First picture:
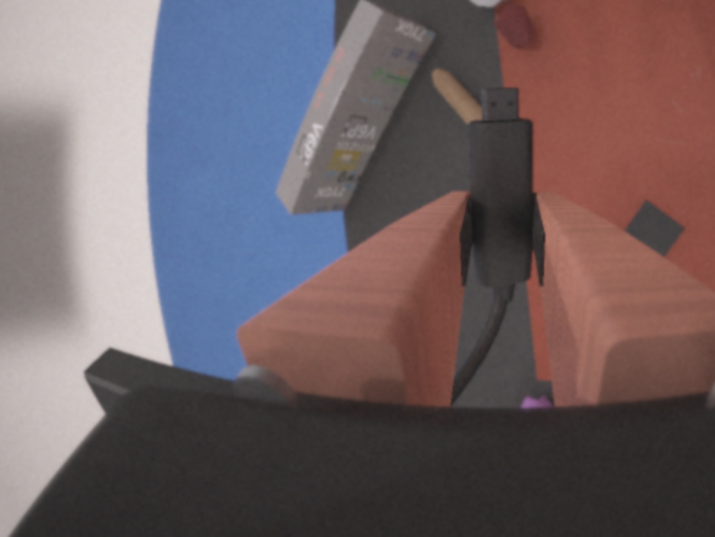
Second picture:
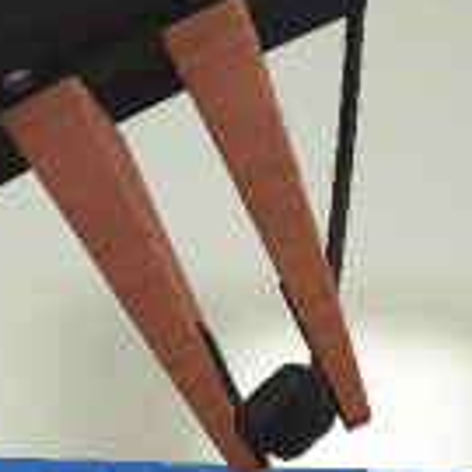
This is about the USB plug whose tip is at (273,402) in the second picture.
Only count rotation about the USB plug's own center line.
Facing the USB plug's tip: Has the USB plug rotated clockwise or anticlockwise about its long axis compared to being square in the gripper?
anticlockwise

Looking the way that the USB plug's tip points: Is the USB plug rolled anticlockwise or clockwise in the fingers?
clockwise

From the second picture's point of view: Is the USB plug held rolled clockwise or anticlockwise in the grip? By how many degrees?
anticlockwise, 18°

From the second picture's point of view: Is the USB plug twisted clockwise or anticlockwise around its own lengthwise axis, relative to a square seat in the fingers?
anticlockwise
